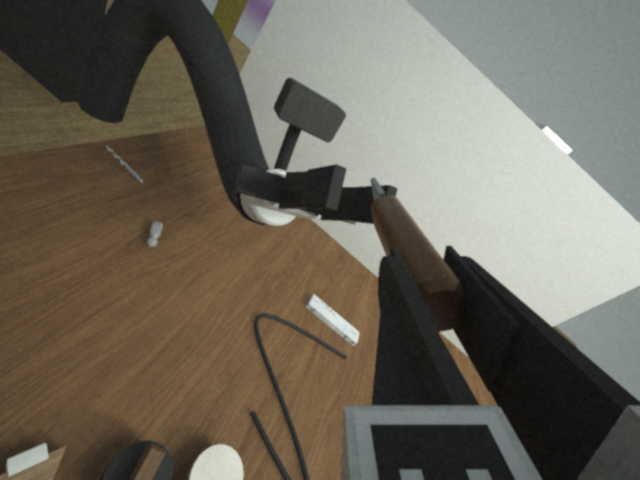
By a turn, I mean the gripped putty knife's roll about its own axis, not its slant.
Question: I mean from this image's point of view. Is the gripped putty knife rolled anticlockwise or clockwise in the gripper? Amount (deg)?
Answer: Anticlockwise, 14°
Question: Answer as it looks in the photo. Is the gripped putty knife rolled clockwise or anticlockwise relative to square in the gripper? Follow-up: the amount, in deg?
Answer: Anticlockwise, 14°
